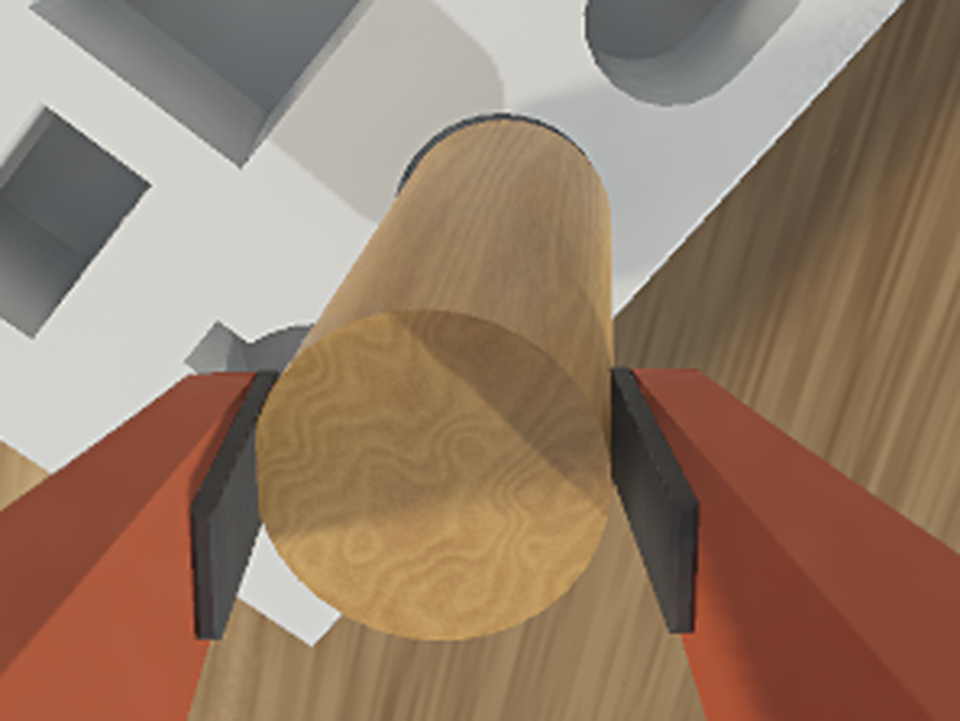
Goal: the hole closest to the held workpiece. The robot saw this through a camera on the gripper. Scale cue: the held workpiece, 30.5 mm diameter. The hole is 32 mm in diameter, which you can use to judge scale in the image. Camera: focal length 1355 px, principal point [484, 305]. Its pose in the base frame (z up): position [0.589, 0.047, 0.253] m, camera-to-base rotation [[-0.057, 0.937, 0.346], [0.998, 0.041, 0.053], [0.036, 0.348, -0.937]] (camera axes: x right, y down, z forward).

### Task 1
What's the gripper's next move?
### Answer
Swing the held workpiece's back end 7° to the right and 4° away from the viewer, pivoting on its tip. Move the held workpiece 0.7 mm to the left and 1.4 mm away from the viewer. Then guide it straight in.
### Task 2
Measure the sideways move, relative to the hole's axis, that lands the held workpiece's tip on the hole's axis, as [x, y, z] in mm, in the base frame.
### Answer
[1.5, -0.3, 0.0]
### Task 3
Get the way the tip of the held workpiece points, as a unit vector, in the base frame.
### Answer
[0.04, 0.13, -0.99]
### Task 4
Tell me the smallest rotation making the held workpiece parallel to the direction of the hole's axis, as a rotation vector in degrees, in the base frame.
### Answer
[-7, 2, 0]
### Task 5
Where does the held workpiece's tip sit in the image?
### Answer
[505, 225]
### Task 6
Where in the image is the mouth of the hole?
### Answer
[499, 218]
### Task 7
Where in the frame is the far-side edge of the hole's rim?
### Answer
[516, 315]
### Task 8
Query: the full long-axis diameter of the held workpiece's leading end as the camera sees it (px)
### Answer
211 px
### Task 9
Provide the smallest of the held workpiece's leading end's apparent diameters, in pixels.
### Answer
203 px
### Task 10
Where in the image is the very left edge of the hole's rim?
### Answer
[395, 235]
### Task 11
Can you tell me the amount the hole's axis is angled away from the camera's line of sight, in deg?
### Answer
17°
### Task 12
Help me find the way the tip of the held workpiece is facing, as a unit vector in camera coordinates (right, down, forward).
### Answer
[0.09, -0.31, 0.95]
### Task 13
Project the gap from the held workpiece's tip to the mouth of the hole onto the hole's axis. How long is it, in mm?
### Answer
8.5 mm
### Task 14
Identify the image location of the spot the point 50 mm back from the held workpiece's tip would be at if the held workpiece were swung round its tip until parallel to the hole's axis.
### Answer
[528, 358]
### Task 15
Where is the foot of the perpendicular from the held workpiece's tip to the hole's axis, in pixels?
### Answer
[502, 235]
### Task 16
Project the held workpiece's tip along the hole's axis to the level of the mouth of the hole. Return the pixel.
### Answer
[502, 208]
